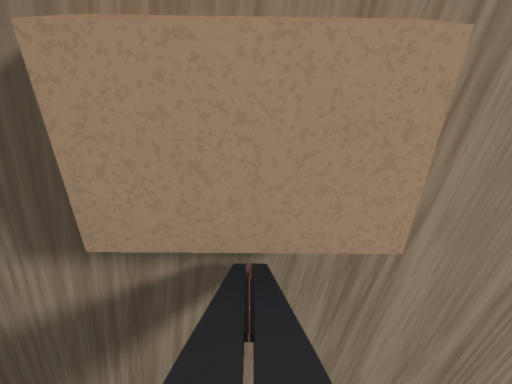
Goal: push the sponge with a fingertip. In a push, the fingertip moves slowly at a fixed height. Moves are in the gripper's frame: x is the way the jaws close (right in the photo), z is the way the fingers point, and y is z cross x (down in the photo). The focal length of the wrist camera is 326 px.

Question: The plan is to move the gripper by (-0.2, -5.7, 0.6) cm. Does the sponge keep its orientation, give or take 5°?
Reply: Yes.

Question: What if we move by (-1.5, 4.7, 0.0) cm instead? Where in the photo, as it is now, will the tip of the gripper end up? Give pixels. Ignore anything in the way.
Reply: (217, 333)
